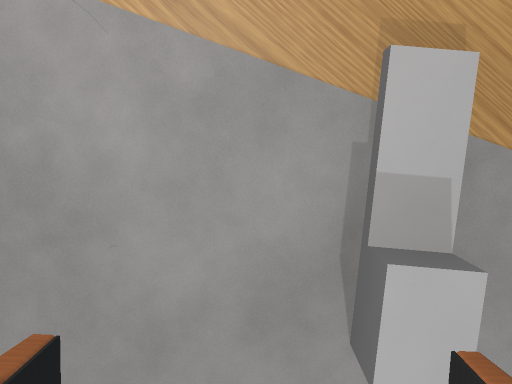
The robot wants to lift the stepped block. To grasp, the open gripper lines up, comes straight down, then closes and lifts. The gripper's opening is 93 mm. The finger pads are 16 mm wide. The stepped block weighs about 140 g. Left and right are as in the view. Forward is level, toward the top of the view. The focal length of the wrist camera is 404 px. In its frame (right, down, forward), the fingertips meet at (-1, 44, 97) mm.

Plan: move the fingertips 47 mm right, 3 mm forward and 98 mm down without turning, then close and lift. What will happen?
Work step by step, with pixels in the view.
Open fingertips: (257, 252) and (452, 260)
Their height above the table: 20 mm
Way in: a finger hits the stepped block at (480, 272).
Answer: A finger hits the stepped block on the way in.

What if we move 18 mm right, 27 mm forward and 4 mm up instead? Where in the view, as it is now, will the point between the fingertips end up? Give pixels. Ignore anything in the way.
(335, 268)

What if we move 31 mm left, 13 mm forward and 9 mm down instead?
(133, 306)
